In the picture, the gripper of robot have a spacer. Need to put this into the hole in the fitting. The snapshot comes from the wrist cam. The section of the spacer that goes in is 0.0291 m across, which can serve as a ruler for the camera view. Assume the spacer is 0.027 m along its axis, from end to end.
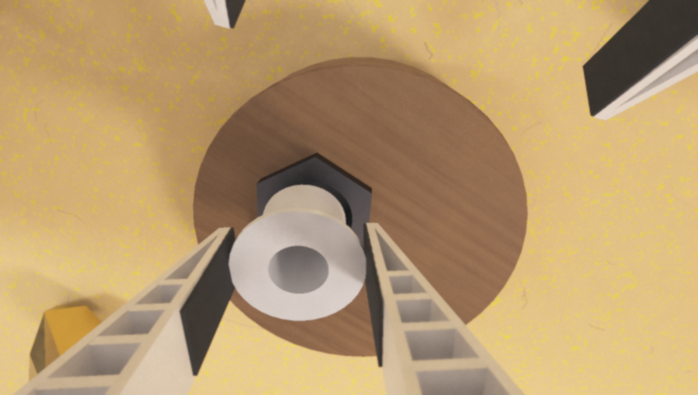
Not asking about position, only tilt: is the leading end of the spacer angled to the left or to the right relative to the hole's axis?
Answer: Left
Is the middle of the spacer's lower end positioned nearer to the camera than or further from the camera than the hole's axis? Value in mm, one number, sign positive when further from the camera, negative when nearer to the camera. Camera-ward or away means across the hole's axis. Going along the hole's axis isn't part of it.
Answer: -1.1
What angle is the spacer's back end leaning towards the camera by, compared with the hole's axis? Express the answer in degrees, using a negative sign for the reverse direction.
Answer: -1
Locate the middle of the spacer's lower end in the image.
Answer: (304, 221)
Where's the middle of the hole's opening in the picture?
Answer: (313, 218)
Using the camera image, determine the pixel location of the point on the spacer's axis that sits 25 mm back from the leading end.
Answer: (299, 266)
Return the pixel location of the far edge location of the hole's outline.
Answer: (303, 249)
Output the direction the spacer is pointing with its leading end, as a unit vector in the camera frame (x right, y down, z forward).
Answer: [-0.05, -0.46, 0.89]
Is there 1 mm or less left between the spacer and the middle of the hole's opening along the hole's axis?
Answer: No
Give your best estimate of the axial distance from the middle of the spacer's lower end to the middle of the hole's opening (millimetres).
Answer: 6.2 mm
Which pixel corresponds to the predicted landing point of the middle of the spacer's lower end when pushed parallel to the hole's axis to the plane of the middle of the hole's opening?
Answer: (307, 213)
